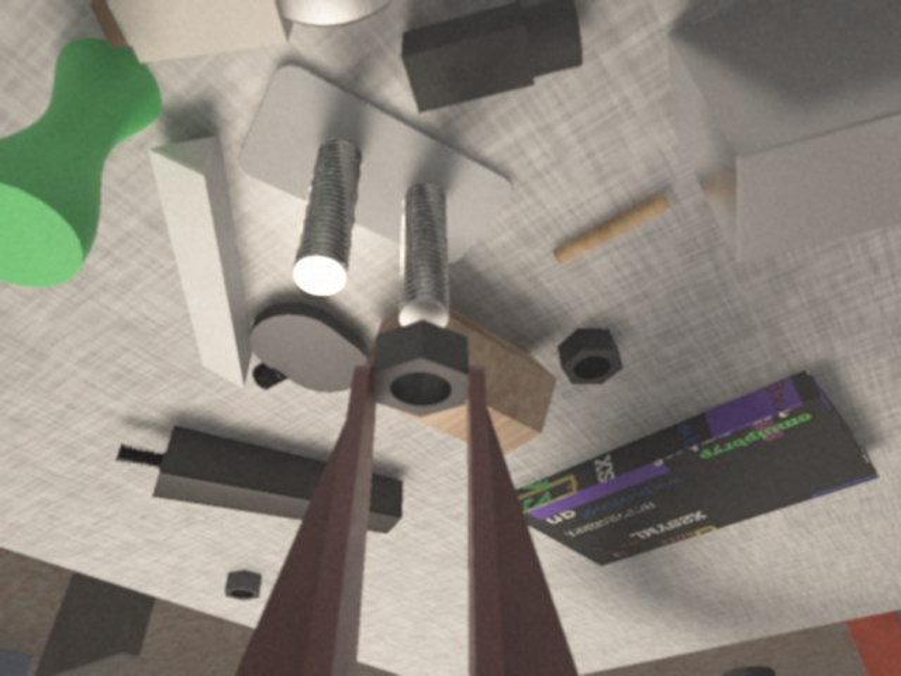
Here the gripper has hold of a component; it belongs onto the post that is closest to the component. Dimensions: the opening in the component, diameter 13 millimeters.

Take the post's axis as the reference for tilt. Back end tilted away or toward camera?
away
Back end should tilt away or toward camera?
toward
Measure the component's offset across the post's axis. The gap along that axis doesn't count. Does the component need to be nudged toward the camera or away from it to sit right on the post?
Away from it
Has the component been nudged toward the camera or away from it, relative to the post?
Toward it
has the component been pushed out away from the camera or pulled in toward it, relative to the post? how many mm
pulled in toward the camera, 1.3 mm
